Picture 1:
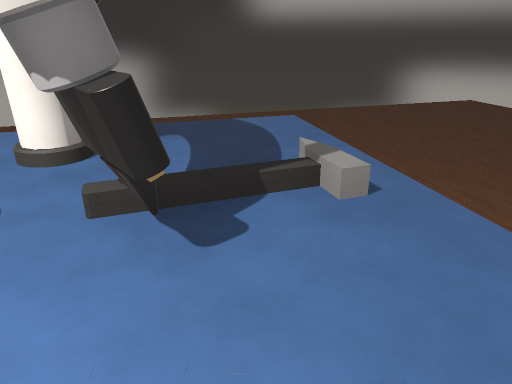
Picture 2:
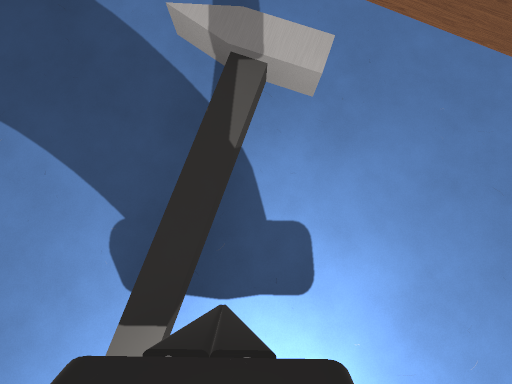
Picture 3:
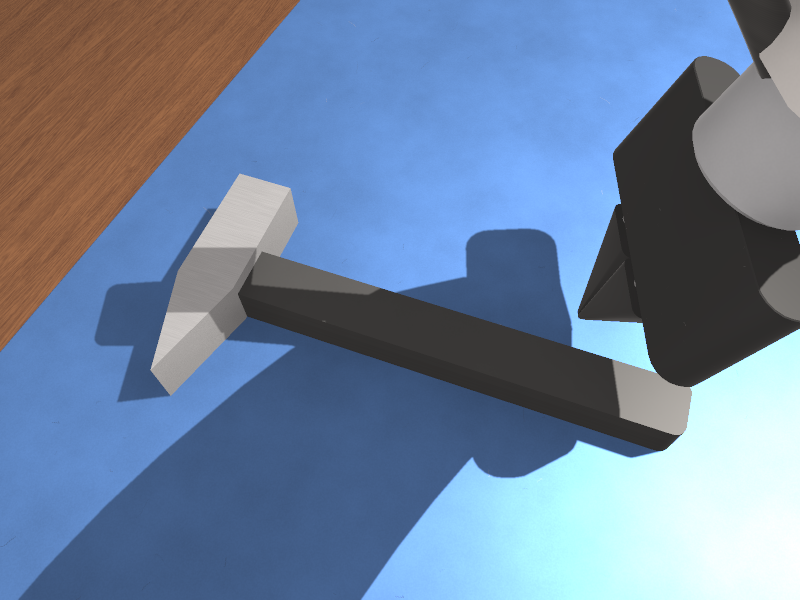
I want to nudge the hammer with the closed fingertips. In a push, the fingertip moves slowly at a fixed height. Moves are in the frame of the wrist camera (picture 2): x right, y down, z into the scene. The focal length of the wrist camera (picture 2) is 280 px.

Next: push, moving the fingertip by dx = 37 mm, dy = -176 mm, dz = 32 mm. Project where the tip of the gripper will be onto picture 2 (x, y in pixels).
[276, 57]

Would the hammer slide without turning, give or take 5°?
No.
